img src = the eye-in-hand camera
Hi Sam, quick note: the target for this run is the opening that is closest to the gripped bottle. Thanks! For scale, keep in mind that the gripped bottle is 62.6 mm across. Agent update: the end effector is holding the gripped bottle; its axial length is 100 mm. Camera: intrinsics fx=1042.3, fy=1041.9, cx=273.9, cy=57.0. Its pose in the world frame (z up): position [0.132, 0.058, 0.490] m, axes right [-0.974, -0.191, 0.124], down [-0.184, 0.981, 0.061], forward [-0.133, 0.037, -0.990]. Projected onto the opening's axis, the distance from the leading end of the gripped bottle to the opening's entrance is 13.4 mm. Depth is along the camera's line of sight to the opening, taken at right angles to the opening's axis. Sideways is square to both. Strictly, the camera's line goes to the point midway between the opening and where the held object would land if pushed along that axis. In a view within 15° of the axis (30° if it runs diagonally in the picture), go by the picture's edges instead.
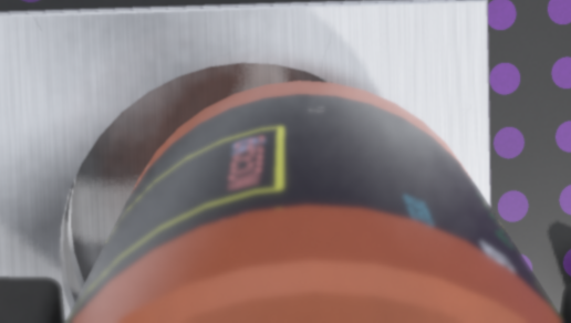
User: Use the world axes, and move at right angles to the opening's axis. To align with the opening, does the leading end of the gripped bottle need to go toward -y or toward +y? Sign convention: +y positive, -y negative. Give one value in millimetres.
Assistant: 2.6

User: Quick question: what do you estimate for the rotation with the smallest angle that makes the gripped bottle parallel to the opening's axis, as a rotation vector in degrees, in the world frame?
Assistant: [7, -6, 0]

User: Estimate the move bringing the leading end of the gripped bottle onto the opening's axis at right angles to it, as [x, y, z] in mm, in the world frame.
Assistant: [7.9, 2.6, 0.0]

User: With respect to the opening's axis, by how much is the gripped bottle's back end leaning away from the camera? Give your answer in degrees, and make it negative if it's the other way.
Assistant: 2
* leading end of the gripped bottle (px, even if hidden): (304, 259)
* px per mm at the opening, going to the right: 5.5
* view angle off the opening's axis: 15°
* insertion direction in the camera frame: [-0.12, -0.06, 0.99]
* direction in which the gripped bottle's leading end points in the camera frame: [0.01, -0.16, 0.99]
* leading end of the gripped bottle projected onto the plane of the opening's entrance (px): (293, 240)
